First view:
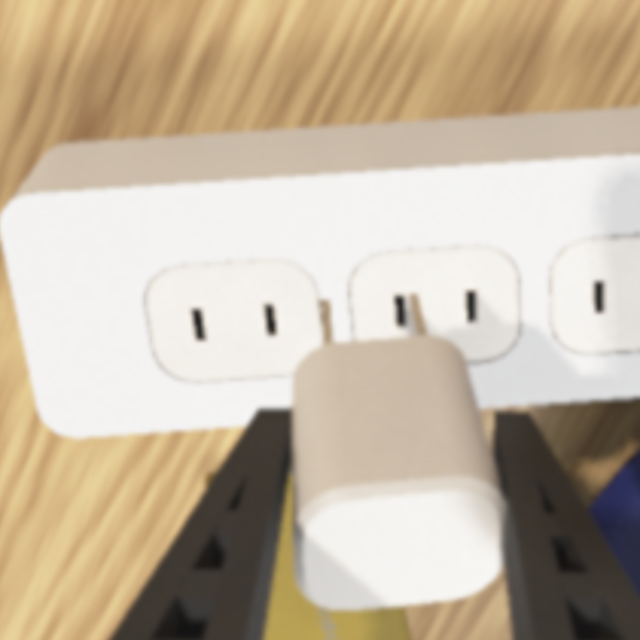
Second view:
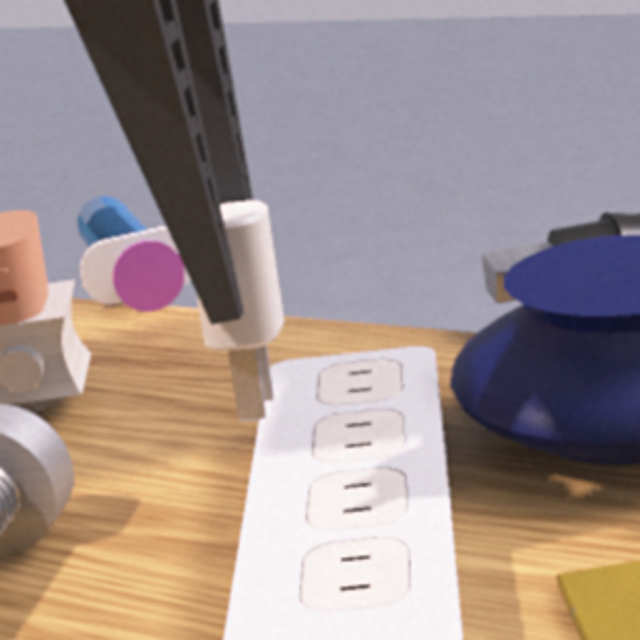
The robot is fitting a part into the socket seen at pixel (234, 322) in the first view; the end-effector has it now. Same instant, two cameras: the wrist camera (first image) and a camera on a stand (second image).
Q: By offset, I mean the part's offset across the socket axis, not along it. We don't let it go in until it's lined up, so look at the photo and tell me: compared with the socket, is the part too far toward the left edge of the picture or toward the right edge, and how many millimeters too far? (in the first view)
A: Toward the right edge, 21.1 mm
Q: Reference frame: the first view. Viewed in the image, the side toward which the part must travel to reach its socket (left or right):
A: Left
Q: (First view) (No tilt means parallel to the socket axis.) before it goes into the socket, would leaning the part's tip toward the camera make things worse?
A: no
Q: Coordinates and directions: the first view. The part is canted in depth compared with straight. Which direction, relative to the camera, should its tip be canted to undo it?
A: Toward the camera
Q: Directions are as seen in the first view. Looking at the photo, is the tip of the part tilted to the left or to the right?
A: To the left.
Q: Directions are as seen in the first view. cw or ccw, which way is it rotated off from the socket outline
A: cw
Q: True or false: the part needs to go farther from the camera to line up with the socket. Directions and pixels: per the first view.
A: True
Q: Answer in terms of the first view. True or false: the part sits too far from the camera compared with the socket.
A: False
